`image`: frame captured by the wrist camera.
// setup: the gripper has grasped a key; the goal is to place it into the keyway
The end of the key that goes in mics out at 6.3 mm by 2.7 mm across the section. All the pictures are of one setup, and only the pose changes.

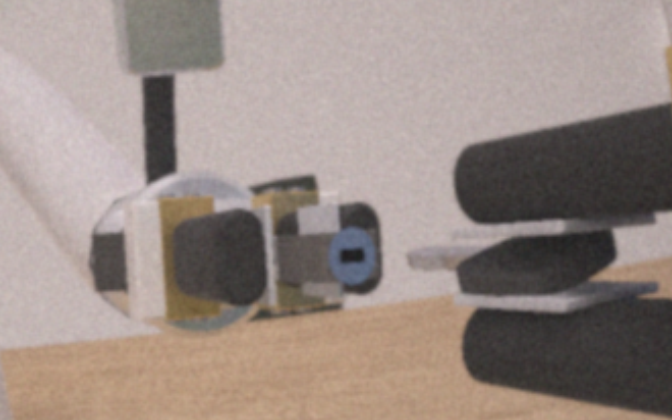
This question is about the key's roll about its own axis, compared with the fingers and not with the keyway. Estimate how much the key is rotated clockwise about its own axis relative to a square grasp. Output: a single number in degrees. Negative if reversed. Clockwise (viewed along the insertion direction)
-15.6
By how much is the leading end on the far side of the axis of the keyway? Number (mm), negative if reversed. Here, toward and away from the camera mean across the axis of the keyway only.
-3.7
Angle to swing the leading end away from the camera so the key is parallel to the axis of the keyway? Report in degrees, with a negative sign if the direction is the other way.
-1.7
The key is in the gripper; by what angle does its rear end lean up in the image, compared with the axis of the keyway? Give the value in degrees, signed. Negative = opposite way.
-1.2

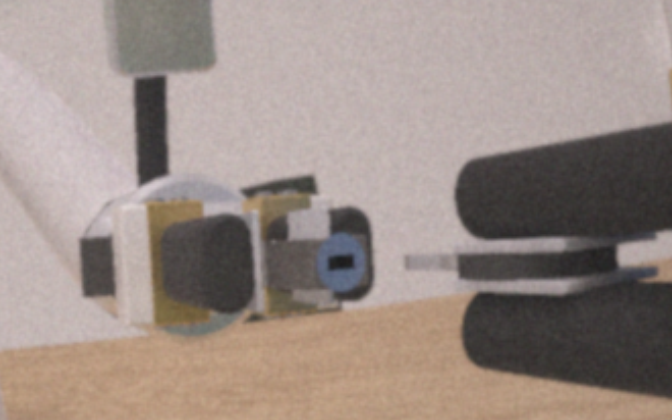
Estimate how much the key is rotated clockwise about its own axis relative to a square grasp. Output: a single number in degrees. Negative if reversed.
0.0
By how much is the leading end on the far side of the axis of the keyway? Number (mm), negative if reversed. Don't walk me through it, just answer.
0.0
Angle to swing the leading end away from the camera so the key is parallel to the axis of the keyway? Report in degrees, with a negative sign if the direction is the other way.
0.0
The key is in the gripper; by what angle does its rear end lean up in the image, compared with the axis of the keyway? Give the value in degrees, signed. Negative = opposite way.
0.0
